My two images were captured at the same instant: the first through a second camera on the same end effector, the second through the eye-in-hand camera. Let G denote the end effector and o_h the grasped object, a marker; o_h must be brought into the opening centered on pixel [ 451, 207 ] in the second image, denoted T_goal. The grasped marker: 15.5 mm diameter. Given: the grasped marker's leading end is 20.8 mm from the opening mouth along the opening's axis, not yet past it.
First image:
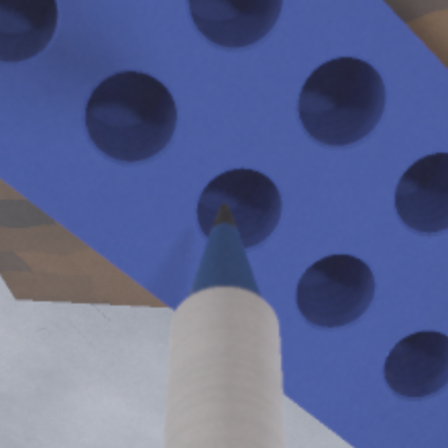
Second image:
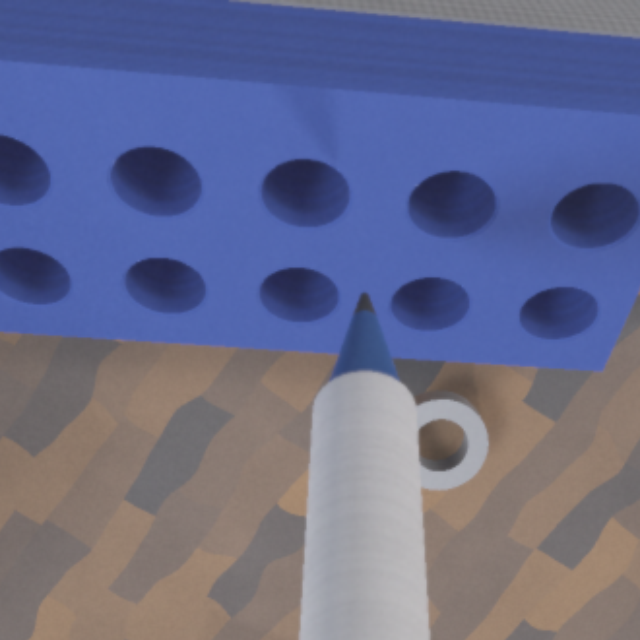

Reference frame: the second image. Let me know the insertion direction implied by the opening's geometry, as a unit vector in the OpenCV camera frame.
[0.00, -0.83, 0.55]

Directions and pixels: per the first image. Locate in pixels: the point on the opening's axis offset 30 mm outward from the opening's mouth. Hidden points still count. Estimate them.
(148, 180)

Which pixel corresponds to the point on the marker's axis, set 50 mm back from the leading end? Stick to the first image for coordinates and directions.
(224, 420)

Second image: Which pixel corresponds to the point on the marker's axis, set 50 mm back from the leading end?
(364, 498)

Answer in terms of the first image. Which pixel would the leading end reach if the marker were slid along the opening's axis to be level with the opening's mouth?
(206, 163)

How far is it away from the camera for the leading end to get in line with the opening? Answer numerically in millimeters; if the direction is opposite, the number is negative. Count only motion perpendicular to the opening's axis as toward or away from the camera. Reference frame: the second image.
-0.2

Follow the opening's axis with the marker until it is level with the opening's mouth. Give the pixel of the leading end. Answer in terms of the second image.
(365, 211)

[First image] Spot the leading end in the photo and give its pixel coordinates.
(224, 207)

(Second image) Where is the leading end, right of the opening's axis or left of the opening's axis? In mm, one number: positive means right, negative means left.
-15.9

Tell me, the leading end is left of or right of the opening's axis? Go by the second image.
left

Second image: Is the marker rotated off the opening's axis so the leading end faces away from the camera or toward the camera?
away

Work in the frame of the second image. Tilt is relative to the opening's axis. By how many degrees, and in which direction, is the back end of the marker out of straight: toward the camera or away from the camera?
14°, toward the camera

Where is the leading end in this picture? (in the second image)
(364, 296)

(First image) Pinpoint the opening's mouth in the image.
(131, 118)

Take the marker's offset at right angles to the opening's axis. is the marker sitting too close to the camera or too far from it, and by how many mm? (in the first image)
too far from the camera, 12.4 mm
